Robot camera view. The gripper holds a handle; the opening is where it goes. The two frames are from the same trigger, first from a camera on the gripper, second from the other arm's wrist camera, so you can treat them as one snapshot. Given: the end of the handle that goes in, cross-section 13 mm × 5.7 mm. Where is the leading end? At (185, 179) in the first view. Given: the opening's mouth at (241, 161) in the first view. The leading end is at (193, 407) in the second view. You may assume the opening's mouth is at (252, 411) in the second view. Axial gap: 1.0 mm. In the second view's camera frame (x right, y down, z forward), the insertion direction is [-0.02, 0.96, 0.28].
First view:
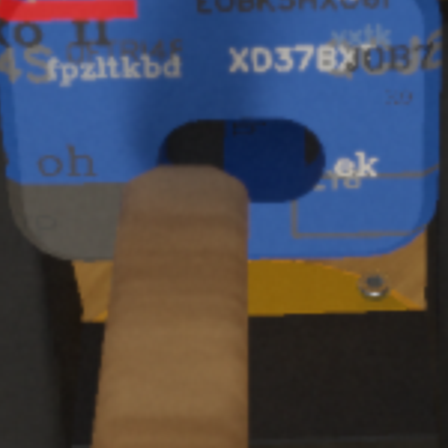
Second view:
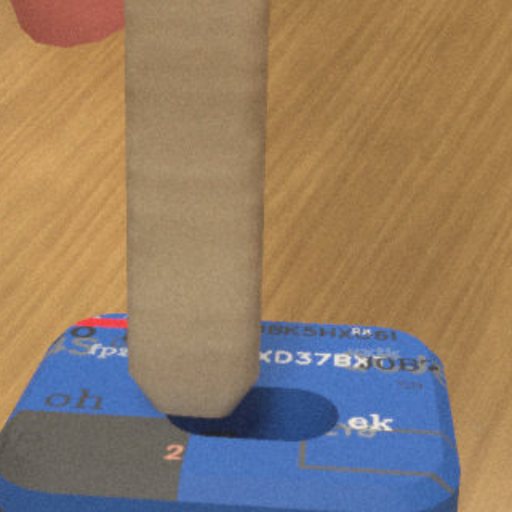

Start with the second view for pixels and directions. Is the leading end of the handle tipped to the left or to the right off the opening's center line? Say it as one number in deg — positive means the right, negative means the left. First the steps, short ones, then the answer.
Leading end at (193, 407)
30 mm back along its center line: (195, 115)
If it were straight, that would be at (193, 116)
The difference has a component of 2.1 px to the right
At about 10.92 px/mm, that's 2.1 / 10.92 = 0.2 mm
Its back end leans asin(0.2 / 30) = 0° that way
Final answer: 0
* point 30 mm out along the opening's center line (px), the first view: (237, 324)
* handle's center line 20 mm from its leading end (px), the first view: (179, 284)
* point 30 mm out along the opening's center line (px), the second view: (257, 124)
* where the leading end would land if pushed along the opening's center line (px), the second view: (193, 415)
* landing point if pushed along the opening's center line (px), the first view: (186, 175)
